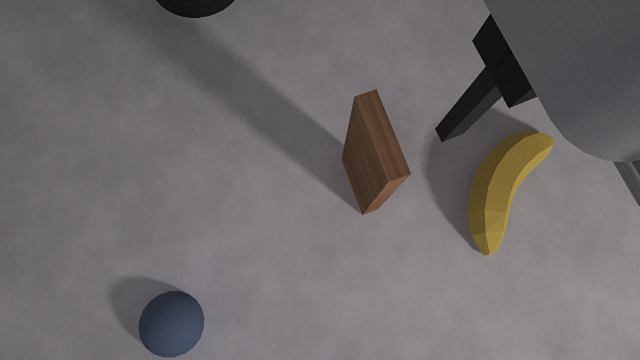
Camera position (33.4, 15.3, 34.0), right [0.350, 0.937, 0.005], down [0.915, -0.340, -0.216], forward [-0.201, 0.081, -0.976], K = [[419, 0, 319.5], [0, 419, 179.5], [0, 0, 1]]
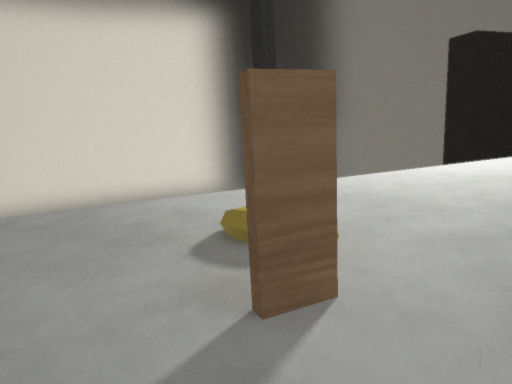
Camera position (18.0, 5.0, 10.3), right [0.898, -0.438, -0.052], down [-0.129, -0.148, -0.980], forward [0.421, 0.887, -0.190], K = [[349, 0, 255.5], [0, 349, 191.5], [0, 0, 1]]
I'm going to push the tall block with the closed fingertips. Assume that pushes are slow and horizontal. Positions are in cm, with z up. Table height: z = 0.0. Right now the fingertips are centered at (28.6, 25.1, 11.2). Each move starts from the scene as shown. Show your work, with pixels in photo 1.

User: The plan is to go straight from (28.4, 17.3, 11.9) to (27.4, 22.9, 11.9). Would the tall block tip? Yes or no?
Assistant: Center of mass: (368, 164)
Path: (318, 172) to (407, 122)
The push is 11.9 cm up, and the edge of the base is 0.7 cm past the center of mass.
Tipping takes table friction over about 0.1, and most tables have more.
Answer: Yes

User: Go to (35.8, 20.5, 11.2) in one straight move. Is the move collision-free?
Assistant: Path of the gripper's tip: (448, 131) to (425, 282)
Height above the table: 11.2 cm to 11.2 cm
Nothing is in the way.
Answer: Yes.
